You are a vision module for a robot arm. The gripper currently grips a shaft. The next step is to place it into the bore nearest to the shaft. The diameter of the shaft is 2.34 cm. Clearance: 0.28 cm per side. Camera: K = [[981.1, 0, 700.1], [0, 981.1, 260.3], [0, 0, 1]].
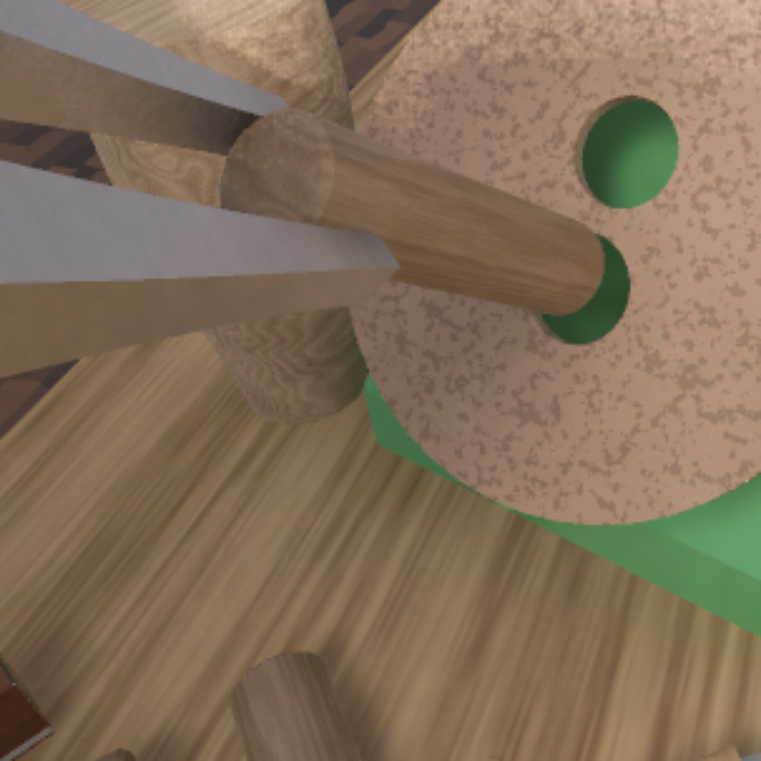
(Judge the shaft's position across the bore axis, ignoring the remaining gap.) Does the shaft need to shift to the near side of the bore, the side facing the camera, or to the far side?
far

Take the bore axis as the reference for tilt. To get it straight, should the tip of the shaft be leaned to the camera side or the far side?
Lean it 3.0° to the far side.

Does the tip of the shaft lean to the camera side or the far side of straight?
It leans to the camera side, by 3.0°.

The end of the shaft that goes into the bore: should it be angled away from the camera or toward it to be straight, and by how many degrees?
Away from the camera, 3.0°

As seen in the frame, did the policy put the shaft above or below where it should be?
Above

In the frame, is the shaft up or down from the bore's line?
It's up from the line in the frame.

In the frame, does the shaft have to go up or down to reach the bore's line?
It has to go down in the frame.

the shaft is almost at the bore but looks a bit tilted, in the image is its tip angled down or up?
its tip is angled down.

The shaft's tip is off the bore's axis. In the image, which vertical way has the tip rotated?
Down

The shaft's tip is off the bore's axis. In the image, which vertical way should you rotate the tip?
Up
